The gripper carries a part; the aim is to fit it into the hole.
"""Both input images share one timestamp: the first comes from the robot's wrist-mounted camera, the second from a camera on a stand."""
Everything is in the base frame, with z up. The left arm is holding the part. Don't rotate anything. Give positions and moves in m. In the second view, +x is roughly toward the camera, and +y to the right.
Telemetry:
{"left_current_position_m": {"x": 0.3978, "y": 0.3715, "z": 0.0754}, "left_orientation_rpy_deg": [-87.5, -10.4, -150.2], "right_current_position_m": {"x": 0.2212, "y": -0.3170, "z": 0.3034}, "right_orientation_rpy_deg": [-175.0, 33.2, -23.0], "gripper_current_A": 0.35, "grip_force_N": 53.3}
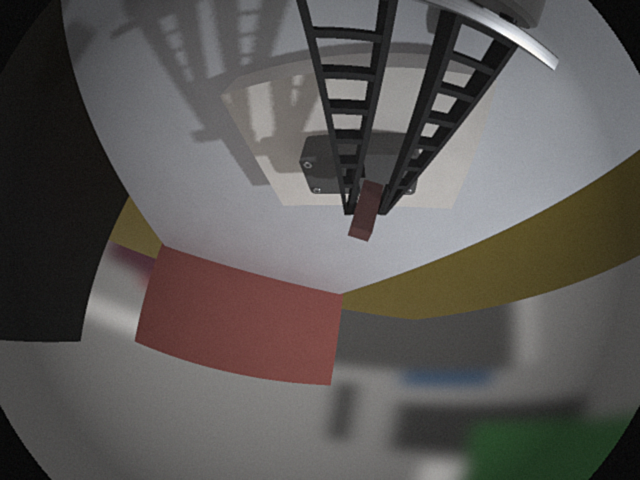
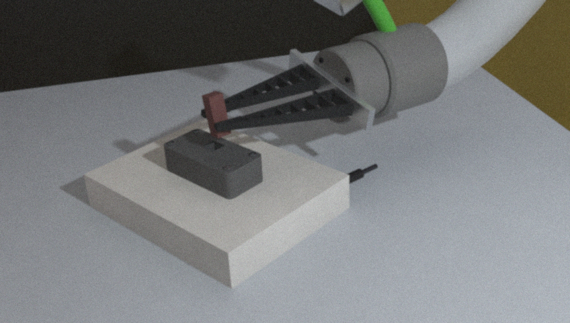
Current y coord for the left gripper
0.3715

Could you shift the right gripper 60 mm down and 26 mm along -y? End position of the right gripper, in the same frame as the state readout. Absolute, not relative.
{"x": 0.2212, "y": -0.3430, "z": 0.2434}

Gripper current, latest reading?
0.35 A
